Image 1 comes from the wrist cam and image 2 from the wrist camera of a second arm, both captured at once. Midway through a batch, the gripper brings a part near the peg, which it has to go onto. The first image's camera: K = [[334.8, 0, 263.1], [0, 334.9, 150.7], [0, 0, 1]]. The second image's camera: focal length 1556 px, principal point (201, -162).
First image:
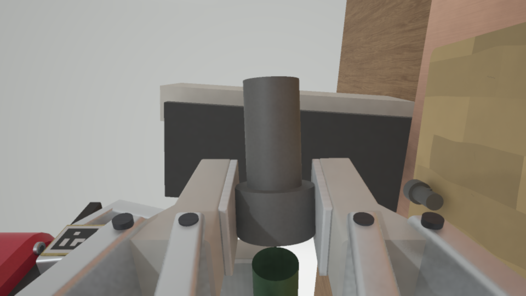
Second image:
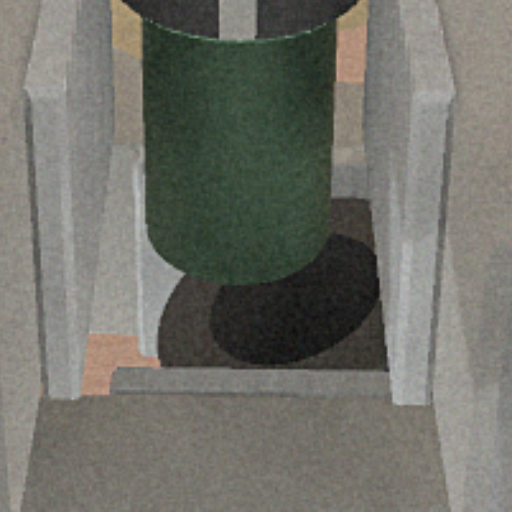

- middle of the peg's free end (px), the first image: (275, 262)
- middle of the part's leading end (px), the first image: (276, 232)
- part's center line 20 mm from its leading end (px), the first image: (273, 168)
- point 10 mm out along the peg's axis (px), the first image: (275, 236)
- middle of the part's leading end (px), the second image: (295, 296)
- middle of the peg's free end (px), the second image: (237, 221)
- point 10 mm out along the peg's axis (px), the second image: (236, 318)
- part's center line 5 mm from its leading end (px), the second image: (314, 341)
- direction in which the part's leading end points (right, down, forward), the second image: [-0.35, -0.86, -0.38]
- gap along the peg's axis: 7.8 mm
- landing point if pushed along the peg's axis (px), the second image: (297, 220)
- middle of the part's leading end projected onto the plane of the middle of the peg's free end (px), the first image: (276, 252)

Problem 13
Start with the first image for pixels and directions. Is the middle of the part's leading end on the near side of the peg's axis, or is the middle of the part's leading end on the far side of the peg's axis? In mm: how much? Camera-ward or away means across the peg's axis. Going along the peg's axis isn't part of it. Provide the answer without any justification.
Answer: 4.7 mm to the far side

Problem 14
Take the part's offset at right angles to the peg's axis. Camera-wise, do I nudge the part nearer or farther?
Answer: nearer

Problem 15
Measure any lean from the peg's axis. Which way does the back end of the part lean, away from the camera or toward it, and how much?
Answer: Away from the camera, 20 degrees.

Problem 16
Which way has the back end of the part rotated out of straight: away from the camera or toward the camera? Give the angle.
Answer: Away from the camera, 20°

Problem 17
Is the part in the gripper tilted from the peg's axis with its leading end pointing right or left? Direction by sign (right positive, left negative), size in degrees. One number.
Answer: 1

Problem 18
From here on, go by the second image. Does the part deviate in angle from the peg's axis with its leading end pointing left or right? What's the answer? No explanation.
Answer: left

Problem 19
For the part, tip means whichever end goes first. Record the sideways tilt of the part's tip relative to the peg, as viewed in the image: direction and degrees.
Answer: Left, 20°
